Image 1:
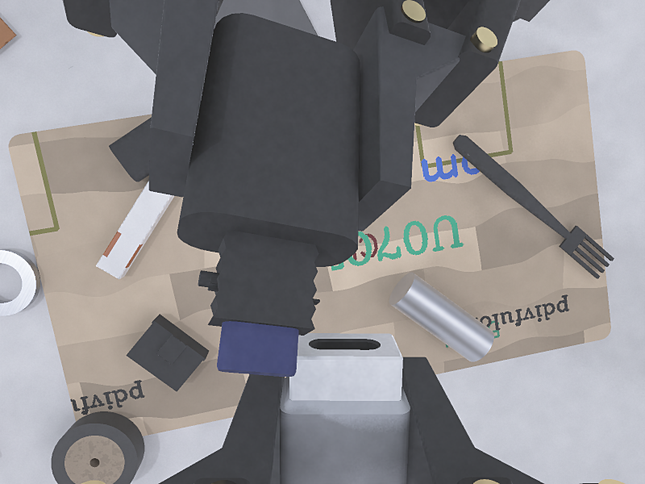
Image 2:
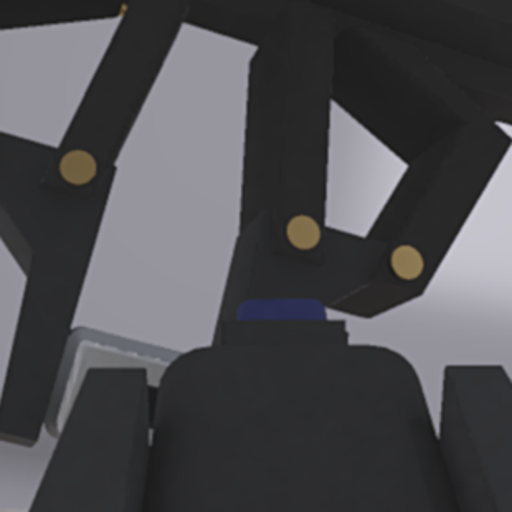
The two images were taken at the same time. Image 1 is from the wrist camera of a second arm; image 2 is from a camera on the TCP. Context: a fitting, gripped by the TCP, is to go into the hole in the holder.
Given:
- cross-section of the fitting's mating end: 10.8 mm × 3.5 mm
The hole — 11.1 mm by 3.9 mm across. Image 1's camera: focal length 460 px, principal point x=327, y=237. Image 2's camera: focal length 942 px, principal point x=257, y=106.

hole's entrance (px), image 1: x=344, y=344
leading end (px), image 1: x=256, y=373
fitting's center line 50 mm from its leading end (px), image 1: x=284, y=80
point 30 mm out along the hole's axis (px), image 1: x=348, y=160
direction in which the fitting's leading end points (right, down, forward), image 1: [-0.04, 0.92, -0.39]
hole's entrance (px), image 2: x=145, y=405
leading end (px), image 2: x=281, y=311
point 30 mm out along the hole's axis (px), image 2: x=182, y=439
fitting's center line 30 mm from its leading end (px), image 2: x=295, y=486
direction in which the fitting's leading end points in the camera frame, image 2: [-0.02, -0.32, 0.95]
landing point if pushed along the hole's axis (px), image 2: x=277, y=311
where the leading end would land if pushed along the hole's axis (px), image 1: x=257, y=385

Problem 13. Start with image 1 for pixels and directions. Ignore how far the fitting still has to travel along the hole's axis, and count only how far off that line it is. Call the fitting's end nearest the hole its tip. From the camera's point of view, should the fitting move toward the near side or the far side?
Toward the far side.

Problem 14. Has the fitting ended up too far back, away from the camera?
No

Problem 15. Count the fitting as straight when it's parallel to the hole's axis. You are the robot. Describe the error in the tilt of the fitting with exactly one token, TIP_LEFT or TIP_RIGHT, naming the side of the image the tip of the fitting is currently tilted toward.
TIP_LEFT

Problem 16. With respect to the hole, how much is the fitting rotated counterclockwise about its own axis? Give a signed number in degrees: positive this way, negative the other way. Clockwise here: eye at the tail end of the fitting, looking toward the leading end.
18

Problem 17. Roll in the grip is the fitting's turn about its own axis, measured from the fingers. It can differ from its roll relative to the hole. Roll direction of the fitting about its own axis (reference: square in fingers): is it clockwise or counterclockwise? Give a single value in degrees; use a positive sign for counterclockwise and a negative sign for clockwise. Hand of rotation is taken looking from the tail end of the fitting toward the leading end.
0

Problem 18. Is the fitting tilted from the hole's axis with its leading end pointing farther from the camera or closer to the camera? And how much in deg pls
closer, 33°

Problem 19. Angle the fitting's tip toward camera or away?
away

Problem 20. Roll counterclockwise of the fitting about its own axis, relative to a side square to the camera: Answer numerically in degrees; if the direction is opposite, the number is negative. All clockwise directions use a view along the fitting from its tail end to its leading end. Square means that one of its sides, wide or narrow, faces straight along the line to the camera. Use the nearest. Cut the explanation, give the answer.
12

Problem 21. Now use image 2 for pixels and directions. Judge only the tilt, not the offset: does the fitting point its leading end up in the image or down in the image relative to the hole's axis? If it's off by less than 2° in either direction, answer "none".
up
